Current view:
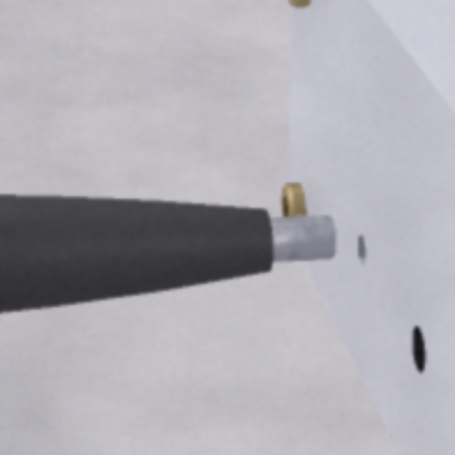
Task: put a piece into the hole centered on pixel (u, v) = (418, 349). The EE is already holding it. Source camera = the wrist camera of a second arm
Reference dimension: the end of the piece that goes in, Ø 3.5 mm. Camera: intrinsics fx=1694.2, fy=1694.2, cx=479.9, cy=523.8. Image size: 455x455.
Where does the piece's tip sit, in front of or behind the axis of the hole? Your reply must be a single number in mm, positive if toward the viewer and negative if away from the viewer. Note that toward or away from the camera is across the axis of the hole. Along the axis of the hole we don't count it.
1.2

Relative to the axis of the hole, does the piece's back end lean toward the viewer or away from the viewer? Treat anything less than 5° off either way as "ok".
ok

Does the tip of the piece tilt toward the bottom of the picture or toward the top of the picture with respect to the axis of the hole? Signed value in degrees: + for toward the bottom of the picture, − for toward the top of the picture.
1

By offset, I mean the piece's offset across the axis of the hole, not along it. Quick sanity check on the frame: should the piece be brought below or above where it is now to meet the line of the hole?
Below

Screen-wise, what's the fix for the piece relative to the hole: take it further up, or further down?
Take it further down on the screen.
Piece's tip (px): (331, 237)
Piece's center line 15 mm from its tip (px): (141, 246)
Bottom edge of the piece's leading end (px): (332, 259)
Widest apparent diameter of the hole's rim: 45 px
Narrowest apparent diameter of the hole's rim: 12 px
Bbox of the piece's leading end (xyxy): [325, 215, 336, 259]
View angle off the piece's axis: 76°
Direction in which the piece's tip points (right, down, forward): [0.95, -0.10, 0.31]
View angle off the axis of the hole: 74°
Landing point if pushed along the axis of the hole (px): (412, 231)
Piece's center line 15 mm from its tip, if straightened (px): (142, 250)
